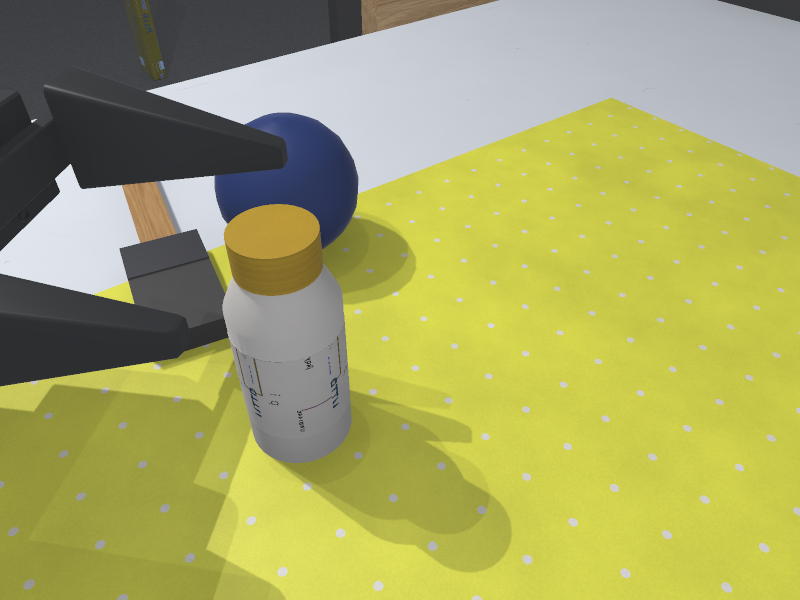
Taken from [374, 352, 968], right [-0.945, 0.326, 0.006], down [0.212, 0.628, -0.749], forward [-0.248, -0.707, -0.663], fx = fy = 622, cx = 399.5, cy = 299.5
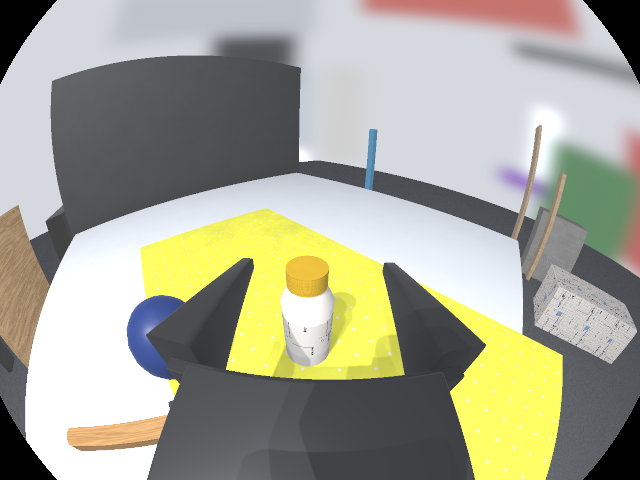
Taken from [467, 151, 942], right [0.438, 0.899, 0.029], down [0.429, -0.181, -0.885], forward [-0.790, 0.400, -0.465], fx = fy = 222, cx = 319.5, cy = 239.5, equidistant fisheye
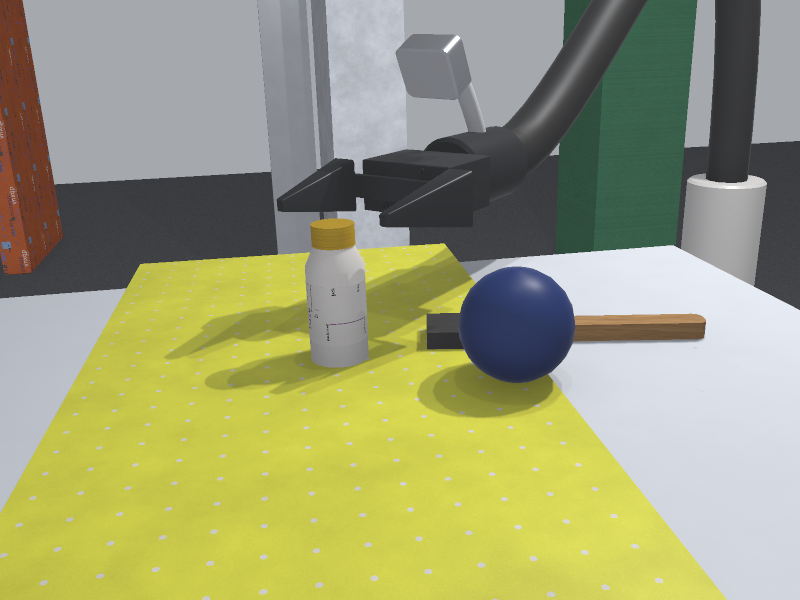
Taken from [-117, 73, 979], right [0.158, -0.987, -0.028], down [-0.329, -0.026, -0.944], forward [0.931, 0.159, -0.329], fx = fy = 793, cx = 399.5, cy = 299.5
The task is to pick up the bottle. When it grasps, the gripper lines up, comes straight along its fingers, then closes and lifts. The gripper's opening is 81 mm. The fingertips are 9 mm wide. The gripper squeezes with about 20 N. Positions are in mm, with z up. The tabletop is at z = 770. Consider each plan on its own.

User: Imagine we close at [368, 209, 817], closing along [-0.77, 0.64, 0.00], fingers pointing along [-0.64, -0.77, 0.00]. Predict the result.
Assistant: It slips out as the fingers close.

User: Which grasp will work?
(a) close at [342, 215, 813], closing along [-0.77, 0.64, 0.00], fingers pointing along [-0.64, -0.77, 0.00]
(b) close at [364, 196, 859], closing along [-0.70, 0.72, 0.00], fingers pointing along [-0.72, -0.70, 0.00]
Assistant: (b)

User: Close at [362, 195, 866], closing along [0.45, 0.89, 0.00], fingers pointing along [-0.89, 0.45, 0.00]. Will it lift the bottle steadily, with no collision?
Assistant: No

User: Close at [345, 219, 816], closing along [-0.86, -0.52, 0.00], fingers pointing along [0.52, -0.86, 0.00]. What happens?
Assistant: The fingers miss it, and close on air.

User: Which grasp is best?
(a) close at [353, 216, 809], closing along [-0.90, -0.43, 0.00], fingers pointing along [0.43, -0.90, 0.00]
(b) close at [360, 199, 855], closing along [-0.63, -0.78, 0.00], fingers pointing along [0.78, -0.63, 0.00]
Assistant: (b)

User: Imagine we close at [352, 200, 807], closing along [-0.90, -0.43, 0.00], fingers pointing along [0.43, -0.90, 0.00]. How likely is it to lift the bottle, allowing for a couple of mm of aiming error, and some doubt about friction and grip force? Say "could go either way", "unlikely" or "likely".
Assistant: could go either way
